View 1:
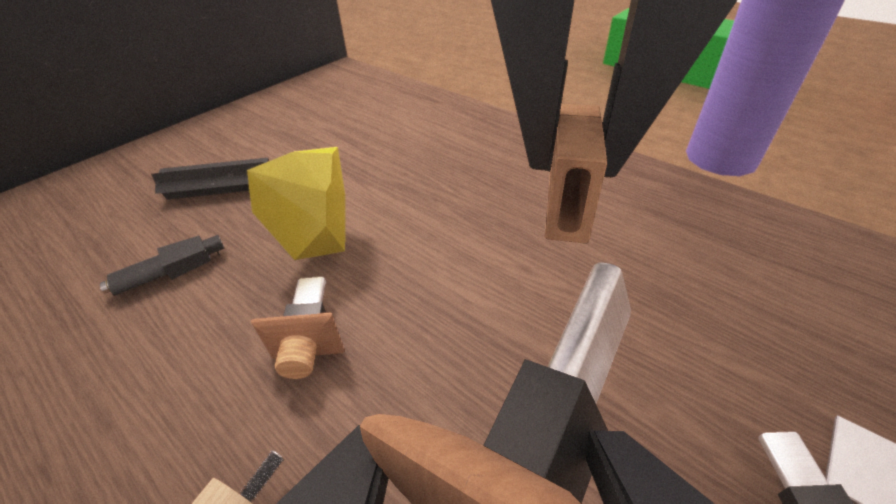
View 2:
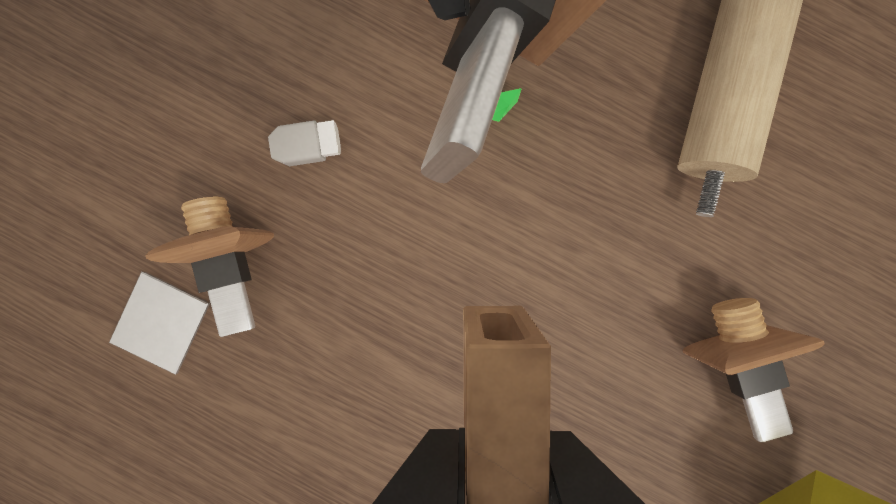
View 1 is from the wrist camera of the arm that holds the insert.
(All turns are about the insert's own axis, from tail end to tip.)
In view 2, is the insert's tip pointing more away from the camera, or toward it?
Toward
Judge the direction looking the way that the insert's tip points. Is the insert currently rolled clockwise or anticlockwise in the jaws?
Anticlockwise
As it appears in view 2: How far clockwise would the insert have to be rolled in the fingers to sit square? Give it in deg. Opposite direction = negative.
-27
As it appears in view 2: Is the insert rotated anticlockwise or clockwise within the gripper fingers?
Clockwise
